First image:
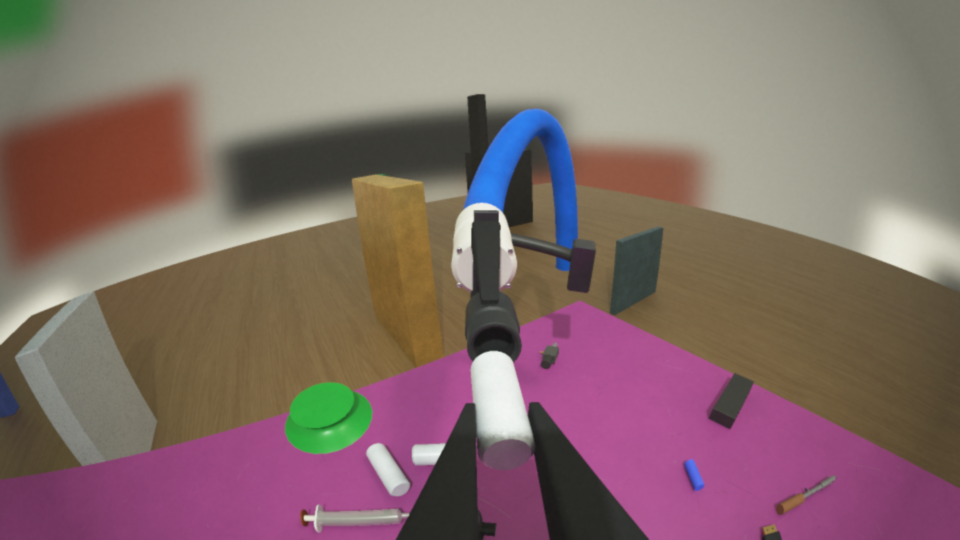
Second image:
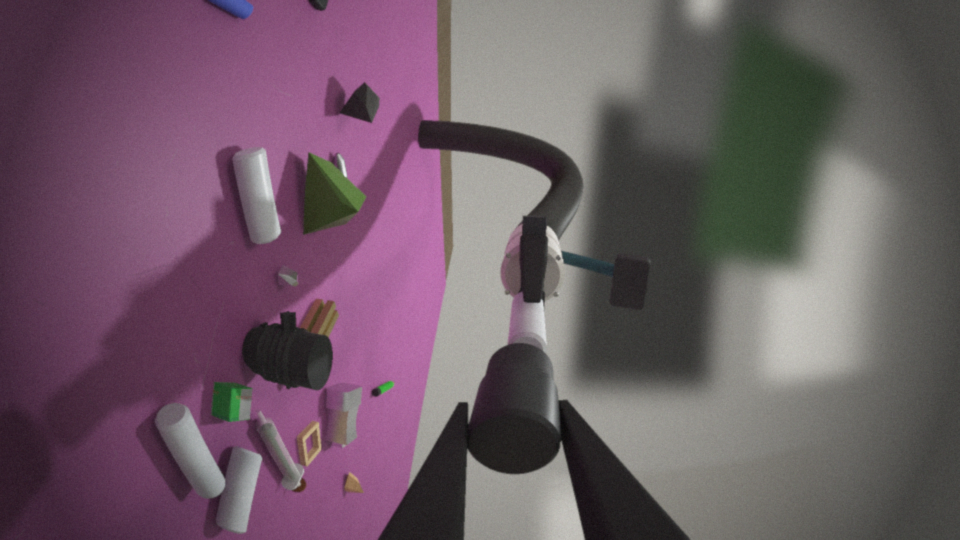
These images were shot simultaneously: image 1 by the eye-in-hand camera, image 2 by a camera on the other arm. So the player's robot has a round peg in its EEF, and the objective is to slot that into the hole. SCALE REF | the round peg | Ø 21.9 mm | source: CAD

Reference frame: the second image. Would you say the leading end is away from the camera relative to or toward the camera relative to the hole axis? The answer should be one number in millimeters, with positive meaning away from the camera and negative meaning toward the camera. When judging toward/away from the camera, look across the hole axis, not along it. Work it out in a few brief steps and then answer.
The second image: leading end at (526, 350), hole at (520, 371)
The first image: leading end at (492, 367), hole at (494, 347)
Let g be the gap along the axis, d the offset away from the second image's camera, and s the offset to the right in the second image
s ≈ 2.6 mm
In the second image it looks 11.5 mm out along the axis: 0.55 g - 0.84 d + 0.01 s = 11.5
In the first image it looks -2.5 mm across the axis (right is positive): -0.99 d + 0.13 s = -2.5
Solving: g = 25.2 mm, d = 2.9 mm
Final answer: 2.9

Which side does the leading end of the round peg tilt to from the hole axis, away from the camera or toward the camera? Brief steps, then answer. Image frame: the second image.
Leading end at (526, 350)
50 mm back along its center line: (527, 310)
If it were straight, that would be at (528, 313)
The difference has a component of 3.1 px toward the camera
At about 1.36 px/mm, that's 3.1 / 1.36 = 2.3 mm
Its rear end leans asin(2.3 / 50) = 3° that way, so its leading end points away from the camera
Final answer: Away

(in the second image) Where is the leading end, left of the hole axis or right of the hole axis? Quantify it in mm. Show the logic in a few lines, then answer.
Leading end at (526, 350), hole at (520, 371)
Gap along the axis ≈ 25.3 mm
Pushed straight in, it lands at (525, 376)
Its miss has a component of 5.4 px right
Scale that way ≈ 2.07 px/mm
Offset = 5.4 / 2.07 = 2.6 mm
Final answer: Right, 2.6 mm
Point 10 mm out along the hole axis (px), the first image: (495, 356)
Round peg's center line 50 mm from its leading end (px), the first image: (504, 436)
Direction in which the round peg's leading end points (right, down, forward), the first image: [-0.07, -0.31, 0.95]
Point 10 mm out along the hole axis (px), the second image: (521, 360)
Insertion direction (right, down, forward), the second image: [-0.15, 0.29, -0.95]
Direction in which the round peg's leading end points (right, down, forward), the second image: [-0.12, 0.33, -0.93]
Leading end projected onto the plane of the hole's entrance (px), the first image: (489, 343)

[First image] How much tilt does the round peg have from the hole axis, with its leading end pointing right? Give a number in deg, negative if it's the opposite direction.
-2

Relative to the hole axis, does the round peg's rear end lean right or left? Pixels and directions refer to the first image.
Right
